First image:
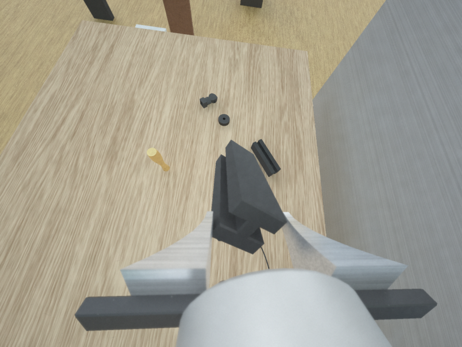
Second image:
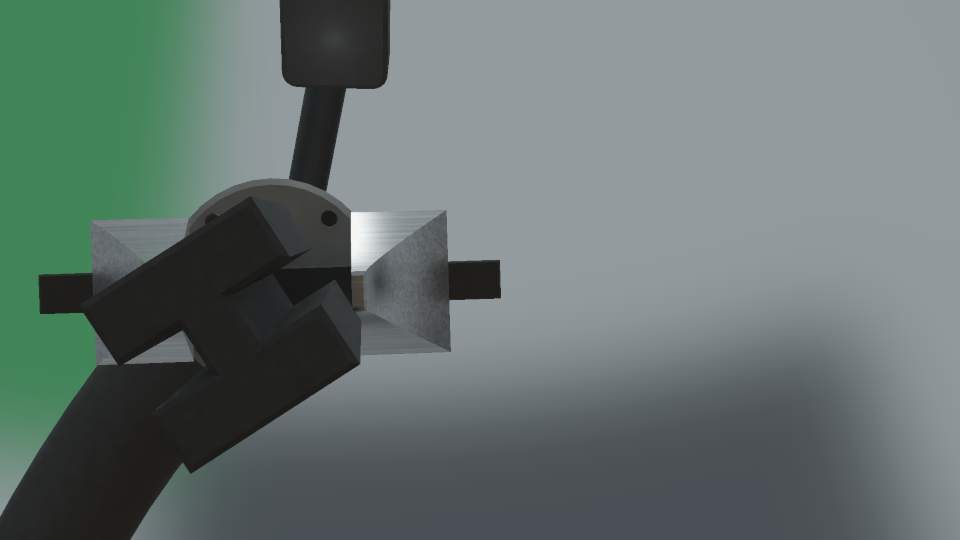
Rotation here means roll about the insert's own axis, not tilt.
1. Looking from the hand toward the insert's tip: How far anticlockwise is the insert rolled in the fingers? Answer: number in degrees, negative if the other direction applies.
-31

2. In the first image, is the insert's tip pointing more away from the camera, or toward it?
away

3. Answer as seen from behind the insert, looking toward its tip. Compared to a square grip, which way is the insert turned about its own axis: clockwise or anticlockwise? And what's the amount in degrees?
31° clockwise

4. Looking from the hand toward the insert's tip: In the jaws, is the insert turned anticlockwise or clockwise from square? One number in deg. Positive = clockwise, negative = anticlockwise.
31
